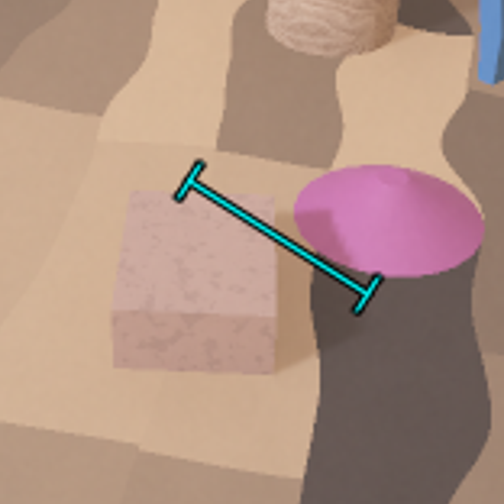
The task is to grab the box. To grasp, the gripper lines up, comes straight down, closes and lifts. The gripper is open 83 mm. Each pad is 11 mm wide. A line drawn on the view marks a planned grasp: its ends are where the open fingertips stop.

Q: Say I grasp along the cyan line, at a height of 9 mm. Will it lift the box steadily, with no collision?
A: No.
